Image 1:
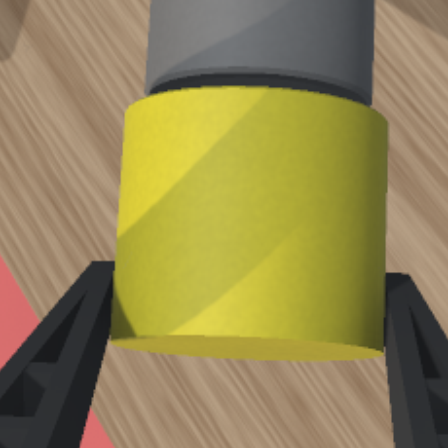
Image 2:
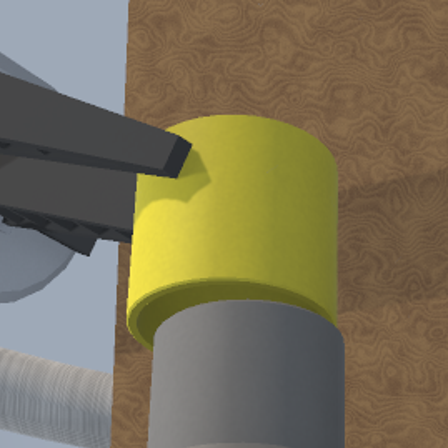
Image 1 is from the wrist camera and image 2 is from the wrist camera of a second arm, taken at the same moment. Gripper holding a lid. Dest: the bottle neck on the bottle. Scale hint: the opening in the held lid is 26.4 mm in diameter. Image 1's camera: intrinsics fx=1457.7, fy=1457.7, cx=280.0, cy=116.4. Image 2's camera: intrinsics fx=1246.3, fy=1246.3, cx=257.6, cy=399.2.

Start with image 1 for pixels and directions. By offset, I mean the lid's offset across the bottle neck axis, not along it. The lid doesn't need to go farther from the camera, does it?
Yes, it does.

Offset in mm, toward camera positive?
3.3 mm

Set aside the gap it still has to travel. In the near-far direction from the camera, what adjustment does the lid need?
Move it farther from the camera.
